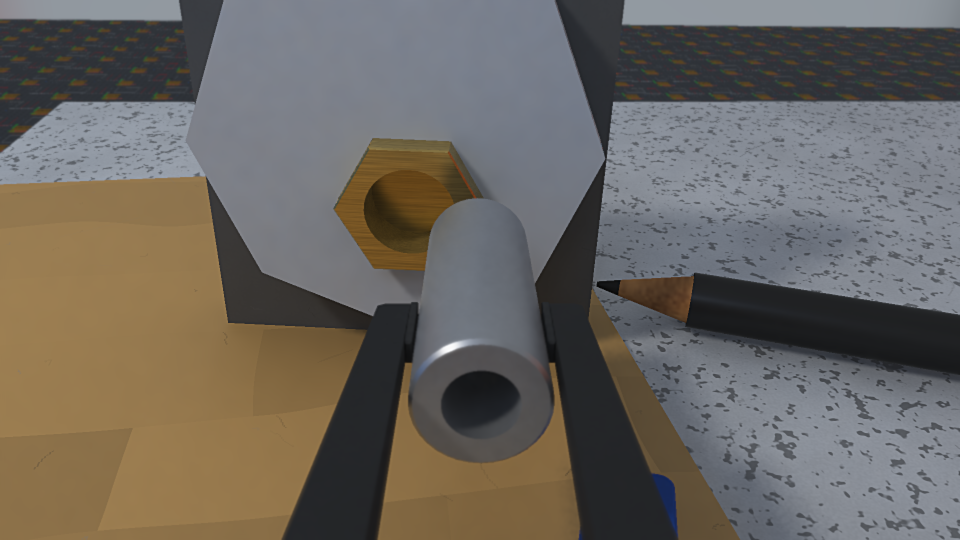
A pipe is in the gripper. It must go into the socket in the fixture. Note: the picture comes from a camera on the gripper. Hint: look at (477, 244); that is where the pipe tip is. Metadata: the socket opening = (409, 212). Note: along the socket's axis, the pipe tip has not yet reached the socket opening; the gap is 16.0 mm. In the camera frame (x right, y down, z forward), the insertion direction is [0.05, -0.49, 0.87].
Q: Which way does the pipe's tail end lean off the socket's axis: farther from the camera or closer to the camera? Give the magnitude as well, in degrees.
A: Closer, 6.2 deg

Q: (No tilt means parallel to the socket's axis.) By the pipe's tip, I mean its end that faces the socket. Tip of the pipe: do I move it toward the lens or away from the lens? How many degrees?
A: Toward the lens, 6.2°

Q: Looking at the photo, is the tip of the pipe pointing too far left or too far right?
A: It's pointing too far left.

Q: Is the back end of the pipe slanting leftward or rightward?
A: It slants rightward.
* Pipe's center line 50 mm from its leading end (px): (480, 355)
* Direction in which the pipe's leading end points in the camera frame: [-0.01, -0.40, 0.92]
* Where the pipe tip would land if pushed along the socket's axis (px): (481, 214)
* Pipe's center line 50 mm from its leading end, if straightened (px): (463, 380)
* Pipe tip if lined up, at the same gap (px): (400, 243)
